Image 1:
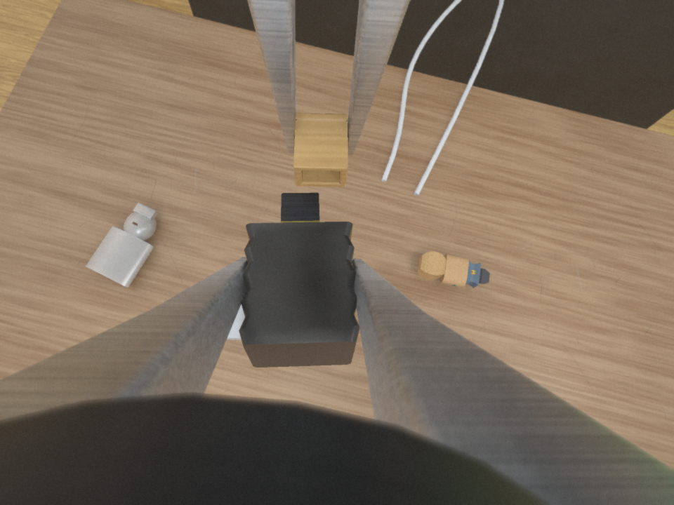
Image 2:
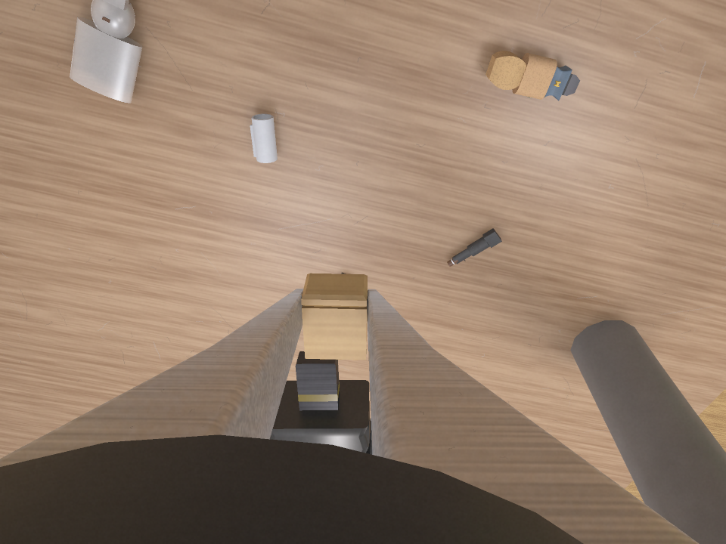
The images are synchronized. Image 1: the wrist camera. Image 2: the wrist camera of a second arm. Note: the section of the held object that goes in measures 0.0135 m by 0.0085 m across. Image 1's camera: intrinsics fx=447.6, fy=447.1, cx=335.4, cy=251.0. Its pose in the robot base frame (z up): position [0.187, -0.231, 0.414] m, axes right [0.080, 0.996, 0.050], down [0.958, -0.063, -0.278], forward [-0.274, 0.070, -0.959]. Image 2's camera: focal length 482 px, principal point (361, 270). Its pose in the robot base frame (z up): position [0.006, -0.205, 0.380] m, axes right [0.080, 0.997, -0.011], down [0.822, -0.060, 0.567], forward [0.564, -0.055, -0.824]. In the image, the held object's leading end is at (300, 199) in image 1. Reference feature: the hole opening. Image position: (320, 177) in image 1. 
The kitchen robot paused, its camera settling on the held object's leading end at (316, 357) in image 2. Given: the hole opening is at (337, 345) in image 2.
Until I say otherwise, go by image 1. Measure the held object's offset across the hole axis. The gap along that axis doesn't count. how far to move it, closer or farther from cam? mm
closer, 3.1 mm
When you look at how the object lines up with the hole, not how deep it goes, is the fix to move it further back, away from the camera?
No
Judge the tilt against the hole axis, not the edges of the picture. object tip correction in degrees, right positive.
2
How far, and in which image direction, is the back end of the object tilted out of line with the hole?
2° to the right
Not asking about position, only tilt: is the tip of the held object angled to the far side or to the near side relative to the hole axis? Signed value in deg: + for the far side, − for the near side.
9
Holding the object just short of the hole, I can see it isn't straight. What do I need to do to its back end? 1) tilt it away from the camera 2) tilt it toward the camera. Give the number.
1
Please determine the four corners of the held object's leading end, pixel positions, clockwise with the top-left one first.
(282, 193), (318, 192), (318, 205), (283, 205)
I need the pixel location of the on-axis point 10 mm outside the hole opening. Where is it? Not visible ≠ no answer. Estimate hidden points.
(320, 202)
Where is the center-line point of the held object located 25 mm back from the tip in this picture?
(300, 259)
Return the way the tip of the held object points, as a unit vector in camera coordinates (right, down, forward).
[-0.04, -0.88, 0.48]
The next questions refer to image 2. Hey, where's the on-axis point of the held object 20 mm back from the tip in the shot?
(320, 405)
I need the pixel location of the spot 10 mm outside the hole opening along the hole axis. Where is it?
(337, 368)
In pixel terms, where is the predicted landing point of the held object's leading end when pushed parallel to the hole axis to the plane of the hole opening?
(315, 339)
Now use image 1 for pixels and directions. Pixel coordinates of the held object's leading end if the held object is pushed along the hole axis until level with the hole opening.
(301, 181)
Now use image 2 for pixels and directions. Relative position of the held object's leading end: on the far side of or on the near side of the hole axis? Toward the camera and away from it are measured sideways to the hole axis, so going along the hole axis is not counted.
Far side
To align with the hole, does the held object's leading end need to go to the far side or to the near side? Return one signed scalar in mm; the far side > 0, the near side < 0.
-3.7
